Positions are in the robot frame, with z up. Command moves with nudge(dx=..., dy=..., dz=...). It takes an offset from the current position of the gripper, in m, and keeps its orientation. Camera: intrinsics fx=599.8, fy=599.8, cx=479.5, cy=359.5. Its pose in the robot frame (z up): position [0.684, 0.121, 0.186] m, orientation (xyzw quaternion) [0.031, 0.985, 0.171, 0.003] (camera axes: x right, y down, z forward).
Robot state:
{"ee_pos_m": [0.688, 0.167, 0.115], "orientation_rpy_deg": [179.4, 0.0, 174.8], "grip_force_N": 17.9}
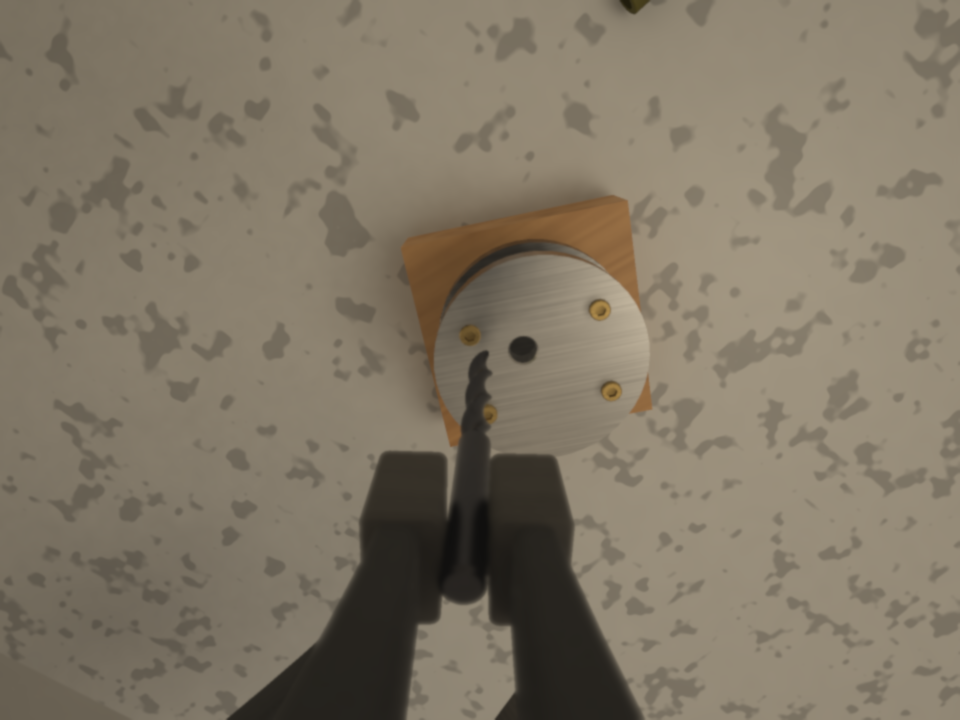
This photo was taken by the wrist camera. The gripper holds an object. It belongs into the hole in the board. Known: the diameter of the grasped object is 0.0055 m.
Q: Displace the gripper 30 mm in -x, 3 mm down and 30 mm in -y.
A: nudge(dx=-0.030, dy=-0.030, dz=-0.003)
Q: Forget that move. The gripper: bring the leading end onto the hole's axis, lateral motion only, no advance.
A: nudge(dx=-0.010, dy=0.001, dz=0.000)
